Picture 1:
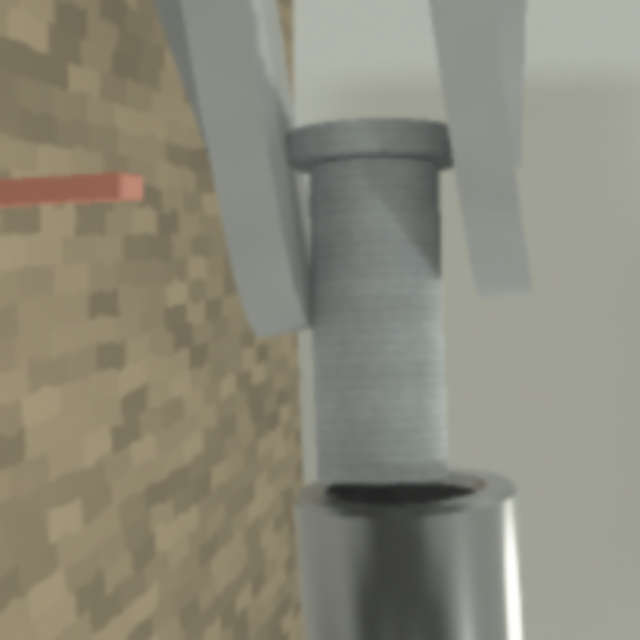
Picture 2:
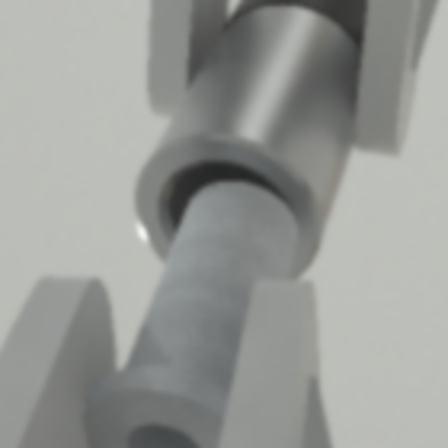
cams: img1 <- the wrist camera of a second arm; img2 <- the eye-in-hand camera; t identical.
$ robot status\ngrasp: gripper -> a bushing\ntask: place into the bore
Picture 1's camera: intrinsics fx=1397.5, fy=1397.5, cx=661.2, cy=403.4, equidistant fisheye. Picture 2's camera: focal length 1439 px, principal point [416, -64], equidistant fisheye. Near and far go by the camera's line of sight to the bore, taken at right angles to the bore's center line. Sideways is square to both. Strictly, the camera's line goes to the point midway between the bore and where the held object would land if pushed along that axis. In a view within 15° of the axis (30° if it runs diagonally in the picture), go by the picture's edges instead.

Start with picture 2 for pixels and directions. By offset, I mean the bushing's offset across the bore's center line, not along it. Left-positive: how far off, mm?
-1.3 mm
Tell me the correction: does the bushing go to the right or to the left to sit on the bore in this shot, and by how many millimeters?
To the left, 1.3 millimeters
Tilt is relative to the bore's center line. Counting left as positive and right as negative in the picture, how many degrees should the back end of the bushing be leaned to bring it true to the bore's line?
3°
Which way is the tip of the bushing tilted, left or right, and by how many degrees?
Left, 3 degrees
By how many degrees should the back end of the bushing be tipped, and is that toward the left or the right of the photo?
3°, toward the left.
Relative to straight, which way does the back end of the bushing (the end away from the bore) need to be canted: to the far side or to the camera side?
Camera side
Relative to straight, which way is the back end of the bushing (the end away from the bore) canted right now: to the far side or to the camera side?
Far side
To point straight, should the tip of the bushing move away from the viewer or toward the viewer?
away
